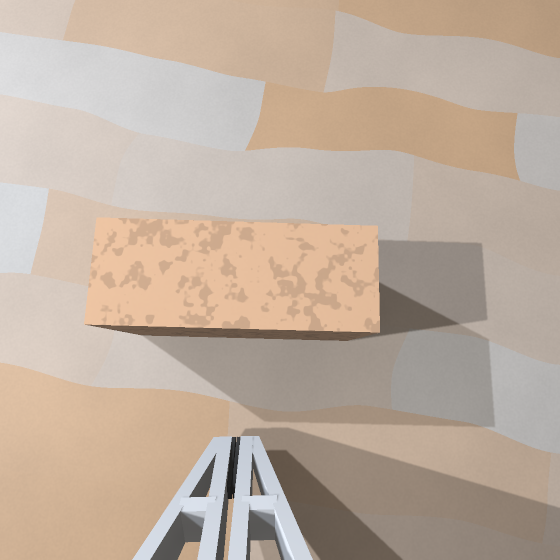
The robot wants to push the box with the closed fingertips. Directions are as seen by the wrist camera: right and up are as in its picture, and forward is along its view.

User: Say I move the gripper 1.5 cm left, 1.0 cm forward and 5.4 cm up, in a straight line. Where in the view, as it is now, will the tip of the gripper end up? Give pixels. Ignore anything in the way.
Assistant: [187, 242]

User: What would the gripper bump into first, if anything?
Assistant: The box
